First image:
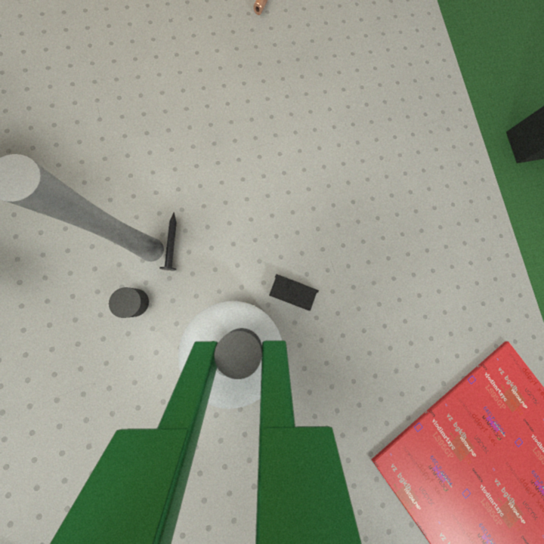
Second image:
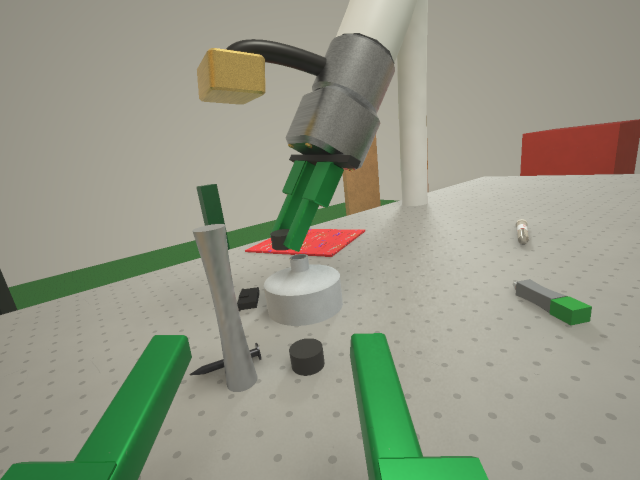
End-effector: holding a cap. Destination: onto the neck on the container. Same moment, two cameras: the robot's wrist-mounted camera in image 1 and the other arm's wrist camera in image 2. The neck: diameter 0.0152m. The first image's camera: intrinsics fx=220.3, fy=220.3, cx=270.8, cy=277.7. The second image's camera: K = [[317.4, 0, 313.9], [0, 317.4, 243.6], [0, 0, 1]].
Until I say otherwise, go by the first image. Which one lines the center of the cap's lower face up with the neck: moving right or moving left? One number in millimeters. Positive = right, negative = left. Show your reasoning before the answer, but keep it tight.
Leading end at (241, 349), neck at (227, 361)
Gap along the axis ≈ 9.2 mm
Pushed straight on, it lands at (242, 345)
Its miss has a component of 15.0 px right
Scale that way ≈ 1.9 px/mm
Offset = 15.0 / 1.9 = 7.9 mm
So: -7.9

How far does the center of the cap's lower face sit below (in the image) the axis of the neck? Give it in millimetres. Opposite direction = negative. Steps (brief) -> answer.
Leading end at (241, 349), neck at (227, 361)
Gap along the axis ≈ 9.2 mm
Pushed straight on, it lands at (242, 345)
Its miss has a component of 15.4 px up in the image
Scale that way ≈ 1.95 px/mm
Offset = 15.4 / 1.95 = 7.9 mm
So: -7.9
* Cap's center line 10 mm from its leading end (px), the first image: (238, 353)
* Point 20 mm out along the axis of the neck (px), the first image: (221, 373)
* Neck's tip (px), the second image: (298, 256)
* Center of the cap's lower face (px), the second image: (284, 246)
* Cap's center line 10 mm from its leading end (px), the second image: (283, 234)
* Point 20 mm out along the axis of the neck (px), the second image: (295, 233)
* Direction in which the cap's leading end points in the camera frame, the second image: [0.09, 0.94, 0.32]
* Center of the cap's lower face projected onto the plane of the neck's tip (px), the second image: (286, 256)

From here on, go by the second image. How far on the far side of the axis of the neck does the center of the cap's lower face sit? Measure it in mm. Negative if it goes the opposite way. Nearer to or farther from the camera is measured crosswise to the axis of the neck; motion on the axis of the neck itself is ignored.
4.9

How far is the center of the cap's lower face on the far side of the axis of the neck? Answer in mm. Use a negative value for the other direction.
4.9
